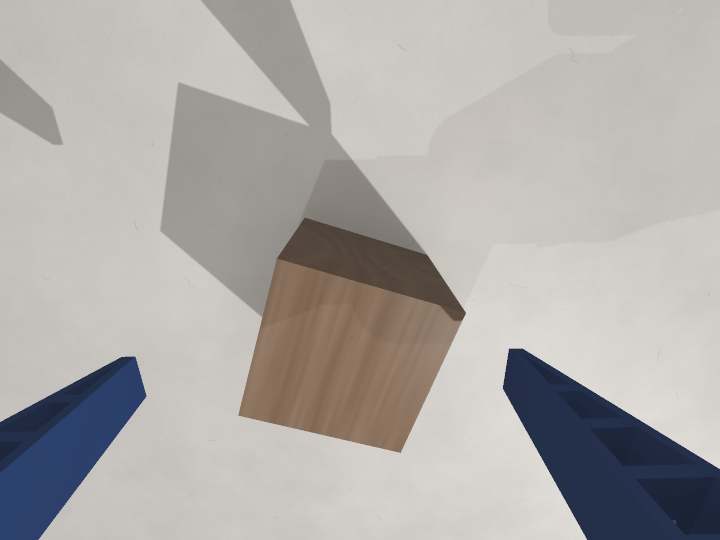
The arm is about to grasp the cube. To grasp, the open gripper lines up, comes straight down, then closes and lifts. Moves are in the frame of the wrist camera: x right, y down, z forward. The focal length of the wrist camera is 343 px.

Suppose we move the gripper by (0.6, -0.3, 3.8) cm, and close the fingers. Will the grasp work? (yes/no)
yes

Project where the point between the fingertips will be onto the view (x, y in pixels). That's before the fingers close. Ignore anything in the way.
(347, 338)

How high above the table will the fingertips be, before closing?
4.3 cm

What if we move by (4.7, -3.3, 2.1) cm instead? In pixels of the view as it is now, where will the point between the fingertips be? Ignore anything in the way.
(462, 262)

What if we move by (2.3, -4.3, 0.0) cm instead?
(404, 227)
